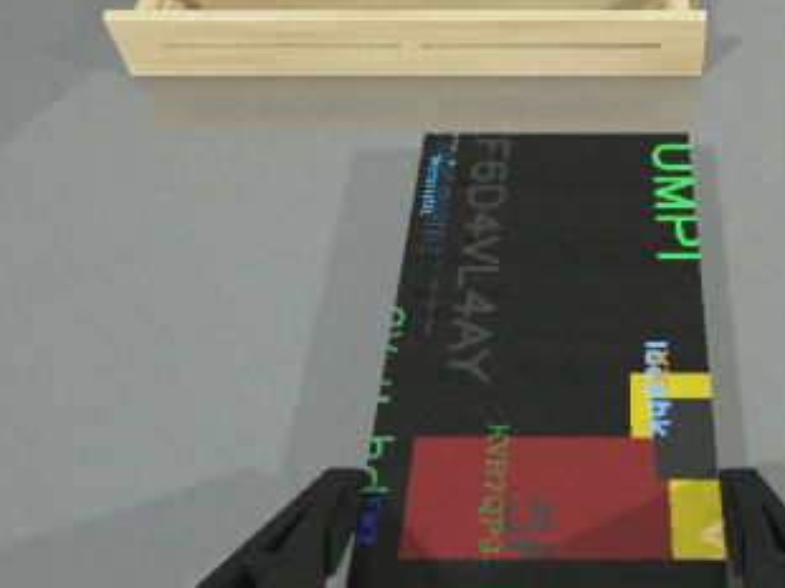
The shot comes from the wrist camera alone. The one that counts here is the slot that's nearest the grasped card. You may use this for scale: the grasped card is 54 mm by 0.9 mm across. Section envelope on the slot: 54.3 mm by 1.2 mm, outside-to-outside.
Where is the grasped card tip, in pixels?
(556, 133)

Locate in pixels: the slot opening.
(540, 46)

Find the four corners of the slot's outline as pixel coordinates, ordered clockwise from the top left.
(426, 44), (655, 44), (654, 48), (426, 48)

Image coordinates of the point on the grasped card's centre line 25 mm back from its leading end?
(552, 240)

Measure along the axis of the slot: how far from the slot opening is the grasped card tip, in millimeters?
26.8 mm

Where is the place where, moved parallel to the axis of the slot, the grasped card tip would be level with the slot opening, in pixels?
(560, 40)

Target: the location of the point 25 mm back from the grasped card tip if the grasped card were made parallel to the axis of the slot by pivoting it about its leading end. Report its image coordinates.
(551, 239)

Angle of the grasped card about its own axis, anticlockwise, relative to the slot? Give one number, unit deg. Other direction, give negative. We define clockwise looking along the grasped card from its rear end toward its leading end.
0

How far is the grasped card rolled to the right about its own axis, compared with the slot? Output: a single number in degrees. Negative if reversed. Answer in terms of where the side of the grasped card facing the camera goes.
0

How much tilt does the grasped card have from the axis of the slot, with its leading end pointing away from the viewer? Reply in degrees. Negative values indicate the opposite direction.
0
